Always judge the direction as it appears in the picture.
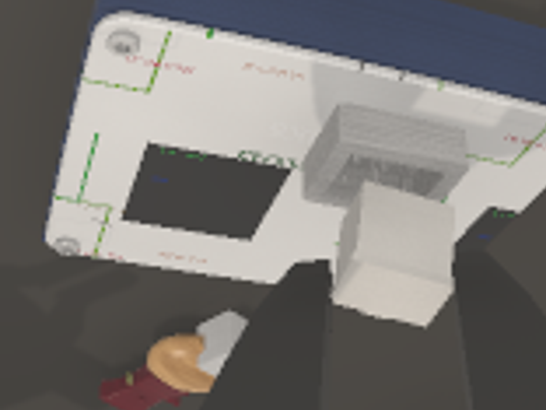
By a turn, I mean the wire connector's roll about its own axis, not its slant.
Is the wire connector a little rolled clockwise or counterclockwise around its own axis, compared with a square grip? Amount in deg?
23 deg clockwise
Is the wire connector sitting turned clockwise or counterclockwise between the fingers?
Clockwise
